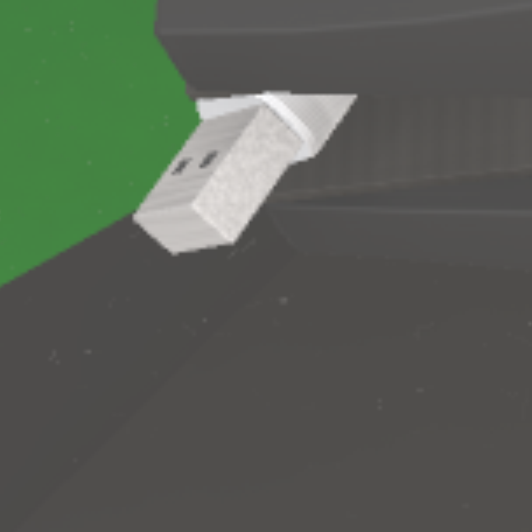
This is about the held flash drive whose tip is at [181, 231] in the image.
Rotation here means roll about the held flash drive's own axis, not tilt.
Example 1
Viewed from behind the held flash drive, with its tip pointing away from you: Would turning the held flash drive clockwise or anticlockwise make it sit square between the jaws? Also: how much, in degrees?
Anticlockwise, 31°
